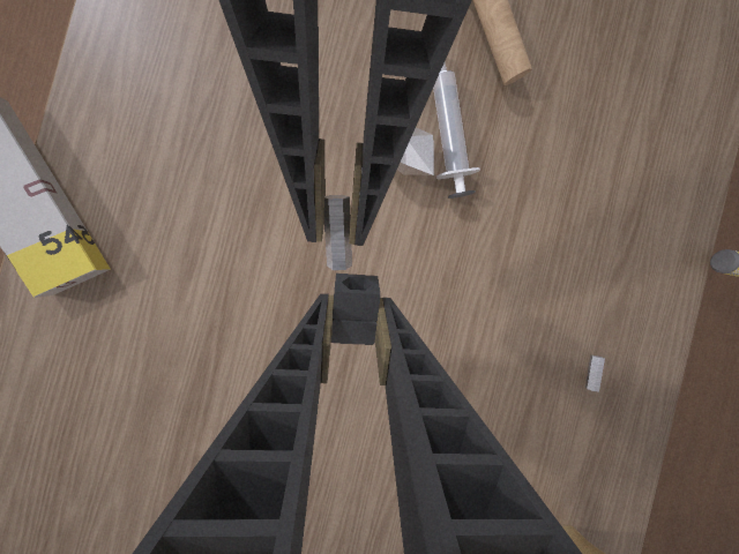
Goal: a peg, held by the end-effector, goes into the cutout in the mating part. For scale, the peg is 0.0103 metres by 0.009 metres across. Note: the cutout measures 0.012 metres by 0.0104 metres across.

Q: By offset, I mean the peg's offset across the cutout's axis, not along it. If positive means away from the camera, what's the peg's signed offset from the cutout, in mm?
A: +12 mm
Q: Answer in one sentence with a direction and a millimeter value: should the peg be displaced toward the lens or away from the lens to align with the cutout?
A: It should be displaced 12 mm toward the lens.
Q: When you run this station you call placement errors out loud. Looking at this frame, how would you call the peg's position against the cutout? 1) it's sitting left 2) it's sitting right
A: 1
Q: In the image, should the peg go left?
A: No
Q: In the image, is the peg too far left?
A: Yes
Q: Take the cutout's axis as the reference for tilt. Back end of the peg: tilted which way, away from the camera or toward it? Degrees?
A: Away from the camera, 3.5°
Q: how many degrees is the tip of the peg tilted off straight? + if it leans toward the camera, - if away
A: +3.5°
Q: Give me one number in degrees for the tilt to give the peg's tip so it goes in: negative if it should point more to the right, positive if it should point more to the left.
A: +6.2°
